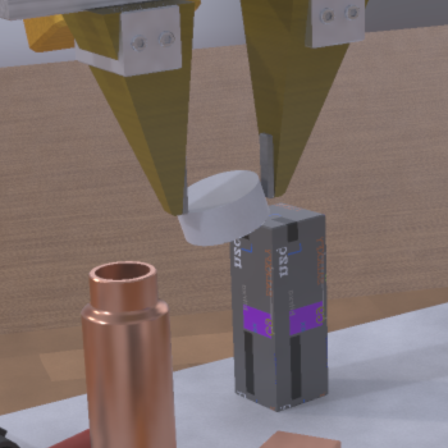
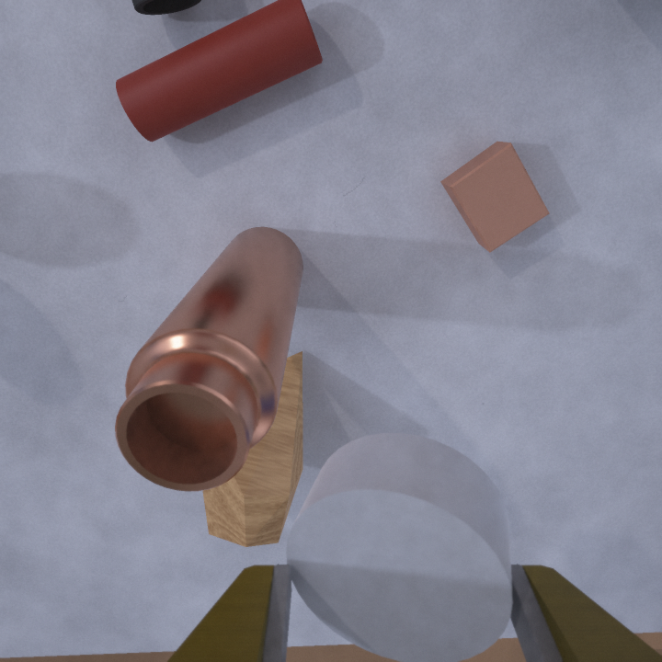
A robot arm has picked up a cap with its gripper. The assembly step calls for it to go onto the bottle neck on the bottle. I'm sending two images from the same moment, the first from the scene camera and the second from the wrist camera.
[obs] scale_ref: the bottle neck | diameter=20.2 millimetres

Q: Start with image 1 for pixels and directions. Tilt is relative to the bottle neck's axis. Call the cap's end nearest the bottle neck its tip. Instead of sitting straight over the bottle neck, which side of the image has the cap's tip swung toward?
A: Right

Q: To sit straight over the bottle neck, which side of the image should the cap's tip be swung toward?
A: Left

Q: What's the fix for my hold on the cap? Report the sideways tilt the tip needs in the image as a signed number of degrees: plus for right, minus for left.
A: -16°

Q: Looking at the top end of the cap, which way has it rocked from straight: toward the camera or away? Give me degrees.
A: Toward the camera, 7°

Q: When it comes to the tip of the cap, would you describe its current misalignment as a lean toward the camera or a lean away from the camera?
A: Away

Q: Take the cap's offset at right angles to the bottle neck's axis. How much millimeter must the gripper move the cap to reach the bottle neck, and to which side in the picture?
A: 32 mm to the left

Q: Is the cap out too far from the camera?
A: Yes

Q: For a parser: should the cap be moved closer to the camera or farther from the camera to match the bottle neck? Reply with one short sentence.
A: It should be moved closer to the camera.
